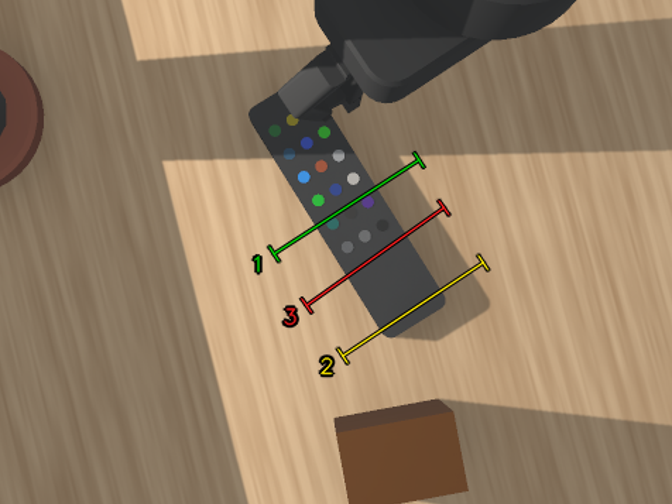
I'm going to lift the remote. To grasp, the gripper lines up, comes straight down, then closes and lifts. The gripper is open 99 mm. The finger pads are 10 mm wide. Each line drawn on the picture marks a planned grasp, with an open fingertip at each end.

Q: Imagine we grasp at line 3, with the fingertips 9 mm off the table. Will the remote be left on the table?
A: No
